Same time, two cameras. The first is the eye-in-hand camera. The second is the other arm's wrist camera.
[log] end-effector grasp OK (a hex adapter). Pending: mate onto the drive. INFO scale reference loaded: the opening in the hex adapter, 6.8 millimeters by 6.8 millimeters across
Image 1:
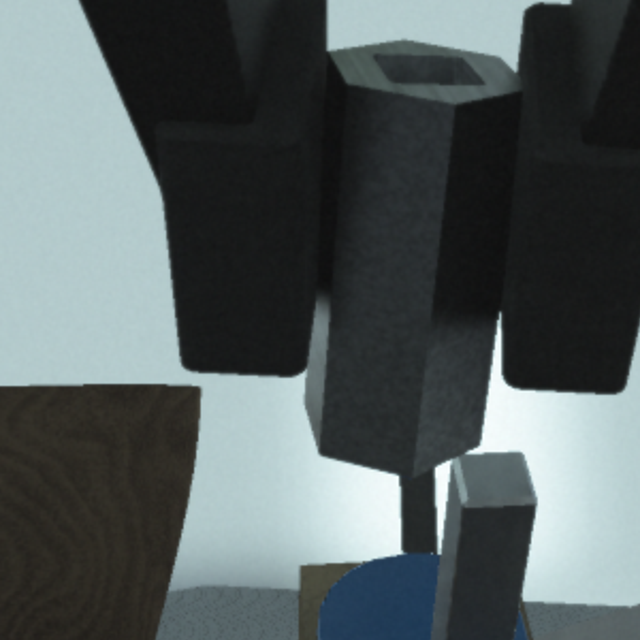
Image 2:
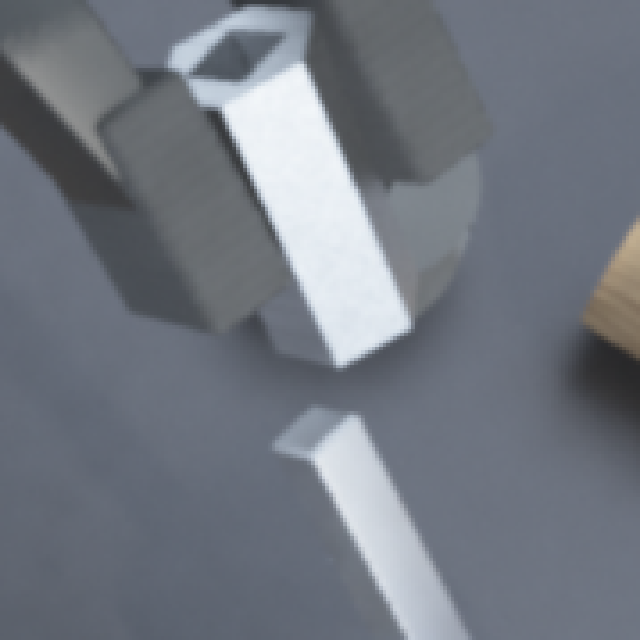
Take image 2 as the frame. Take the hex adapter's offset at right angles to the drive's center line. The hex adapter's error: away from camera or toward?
Away from the camera.

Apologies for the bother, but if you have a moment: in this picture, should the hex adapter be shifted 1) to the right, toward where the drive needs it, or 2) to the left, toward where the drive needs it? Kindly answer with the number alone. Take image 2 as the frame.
2

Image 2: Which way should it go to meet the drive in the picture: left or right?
Left

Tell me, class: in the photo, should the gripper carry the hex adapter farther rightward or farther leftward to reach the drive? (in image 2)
It should carry it farther leftward.

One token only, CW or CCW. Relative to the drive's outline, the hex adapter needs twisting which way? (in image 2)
CW

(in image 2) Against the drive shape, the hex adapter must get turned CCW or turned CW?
CW

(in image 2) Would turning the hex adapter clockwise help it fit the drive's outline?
Yes.

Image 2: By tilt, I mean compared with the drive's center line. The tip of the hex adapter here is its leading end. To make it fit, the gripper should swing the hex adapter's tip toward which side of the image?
Right

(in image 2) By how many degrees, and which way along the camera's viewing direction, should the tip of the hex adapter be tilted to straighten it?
8.6° toward the camera

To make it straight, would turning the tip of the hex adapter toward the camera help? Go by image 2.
Yes

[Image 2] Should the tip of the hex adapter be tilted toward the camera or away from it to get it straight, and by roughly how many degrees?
Toward the camera, 8.6°
